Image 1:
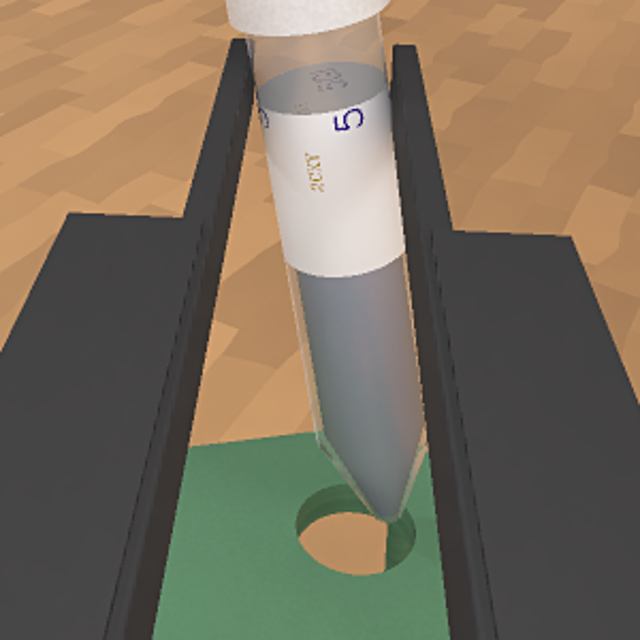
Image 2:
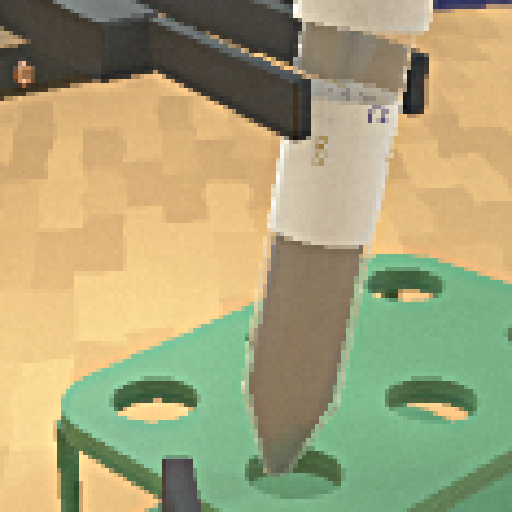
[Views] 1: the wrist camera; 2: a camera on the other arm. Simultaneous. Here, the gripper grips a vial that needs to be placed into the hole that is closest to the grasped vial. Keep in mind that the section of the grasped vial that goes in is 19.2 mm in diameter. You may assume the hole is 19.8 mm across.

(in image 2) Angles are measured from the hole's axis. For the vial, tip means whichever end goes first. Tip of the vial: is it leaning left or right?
Left.

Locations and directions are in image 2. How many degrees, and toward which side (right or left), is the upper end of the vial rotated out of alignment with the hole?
8° to the right

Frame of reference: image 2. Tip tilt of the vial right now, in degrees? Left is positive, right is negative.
+8°

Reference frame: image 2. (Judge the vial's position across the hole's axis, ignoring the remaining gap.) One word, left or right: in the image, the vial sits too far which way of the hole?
left

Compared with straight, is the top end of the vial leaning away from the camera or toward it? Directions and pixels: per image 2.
Away

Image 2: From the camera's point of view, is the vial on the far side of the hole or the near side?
The near side
